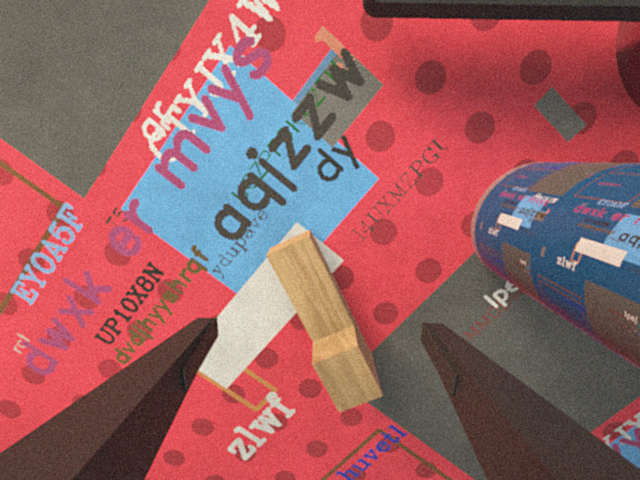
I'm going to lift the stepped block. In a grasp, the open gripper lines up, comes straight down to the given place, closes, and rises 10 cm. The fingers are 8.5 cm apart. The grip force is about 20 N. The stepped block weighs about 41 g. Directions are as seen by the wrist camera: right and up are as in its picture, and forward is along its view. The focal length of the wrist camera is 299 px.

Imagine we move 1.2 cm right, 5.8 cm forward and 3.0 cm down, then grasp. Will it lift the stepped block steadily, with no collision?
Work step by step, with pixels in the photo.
Open fingertips: (270, 346) and (409, 350)
Their height above the table: 2.3 cm
Way in: clear.
The fingers overlap it by 1.5 cm from their tips.
Width at the pads: 3.3 cm
Once gripped, the pads press on it about 15° from head-on.
Weight: about 41 g
Center of mass: (331, 328), 1.0 cm horizontally from the middle of where it's gripped
The pads can hold that.
Answer: Yes

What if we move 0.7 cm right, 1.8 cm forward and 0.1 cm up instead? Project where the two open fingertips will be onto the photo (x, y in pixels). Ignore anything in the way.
(245, 313) and (422, 317)

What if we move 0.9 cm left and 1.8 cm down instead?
(197, 369) and (399, 373)

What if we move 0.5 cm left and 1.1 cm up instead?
(205, 301) and (408, 305)

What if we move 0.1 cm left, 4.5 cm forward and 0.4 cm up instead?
(244, 296) and (392, 299)
